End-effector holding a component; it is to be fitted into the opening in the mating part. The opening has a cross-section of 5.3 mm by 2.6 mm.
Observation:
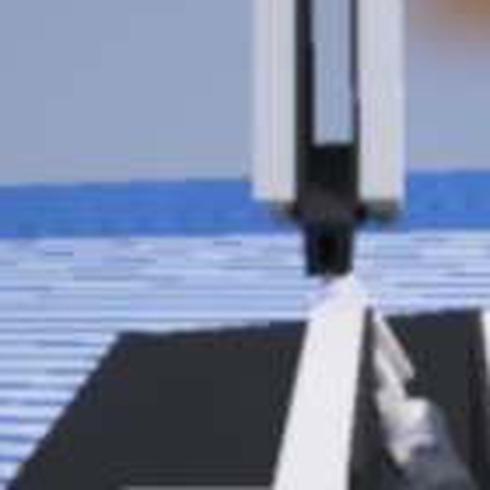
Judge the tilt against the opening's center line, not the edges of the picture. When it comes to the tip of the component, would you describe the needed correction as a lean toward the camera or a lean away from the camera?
Toward
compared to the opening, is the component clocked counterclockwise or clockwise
counterclockwise
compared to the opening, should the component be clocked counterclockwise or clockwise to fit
clockwise
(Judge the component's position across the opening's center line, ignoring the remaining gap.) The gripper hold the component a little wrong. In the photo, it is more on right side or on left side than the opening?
Right side
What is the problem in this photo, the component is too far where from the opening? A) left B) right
B
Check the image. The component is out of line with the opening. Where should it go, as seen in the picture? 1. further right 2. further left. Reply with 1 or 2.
2
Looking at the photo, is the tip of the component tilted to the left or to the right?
To the left.
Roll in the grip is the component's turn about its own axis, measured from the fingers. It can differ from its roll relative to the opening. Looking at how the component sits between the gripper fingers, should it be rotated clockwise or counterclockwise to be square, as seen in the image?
Clockwise
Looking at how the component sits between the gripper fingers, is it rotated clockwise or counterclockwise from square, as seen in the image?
Counterclockwise
